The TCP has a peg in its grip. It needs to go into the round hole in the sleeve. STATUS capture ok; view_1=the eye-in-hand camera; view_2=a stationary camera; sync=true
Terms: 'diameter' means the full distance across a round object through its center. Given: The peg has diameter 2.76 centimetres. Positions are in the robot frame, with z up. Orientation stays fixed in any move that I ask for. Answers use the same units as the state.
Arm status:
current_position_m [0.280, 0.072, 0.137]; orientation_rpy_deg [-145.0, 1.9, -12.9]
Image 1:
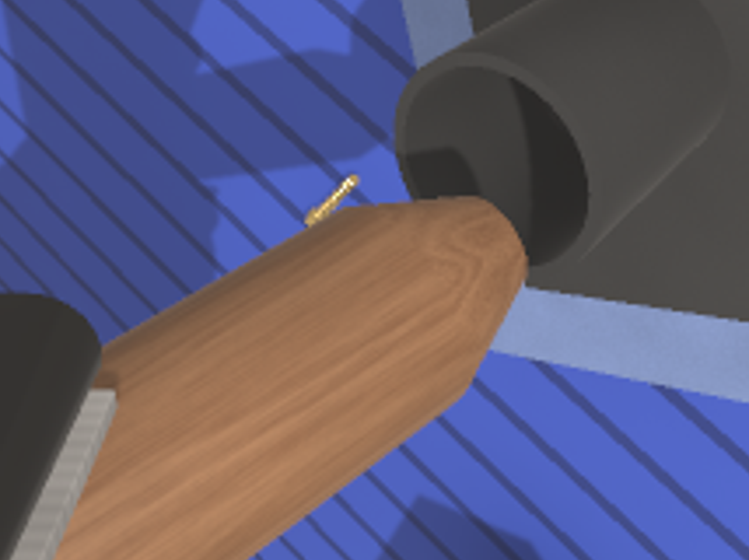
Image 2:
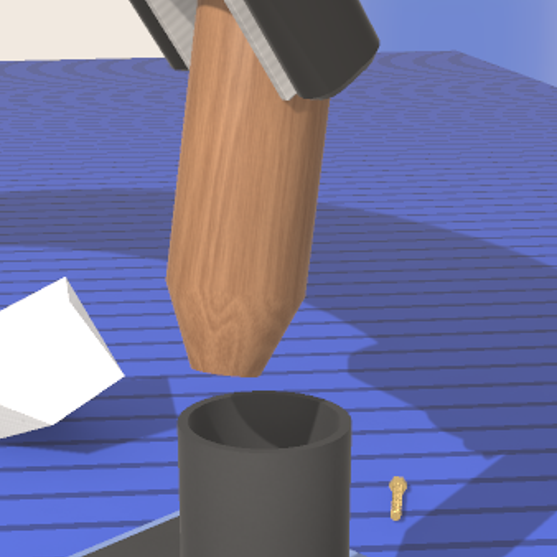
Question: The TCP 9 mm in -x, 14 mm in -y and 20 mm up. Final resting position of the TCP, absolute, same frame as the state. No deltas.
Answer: [0.271, 0.058, 0.157]

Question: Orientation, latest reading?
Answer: [-145.0, 1.9, -12.9]

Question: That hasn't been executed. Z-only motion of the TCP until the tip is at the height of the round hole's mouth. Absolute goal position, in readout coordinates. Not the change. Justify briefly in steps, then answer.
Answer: Now at [0.280, 0.072, 0.137]
Move by [0.000, 0.000, -0.010]
x: 0.280 + 0.000 = 0.280
y: 0.072 + 0.000 = 0.072
z: 0.137 - 0.010 = 0.127
So: [0.280, 0.072, 0.127]
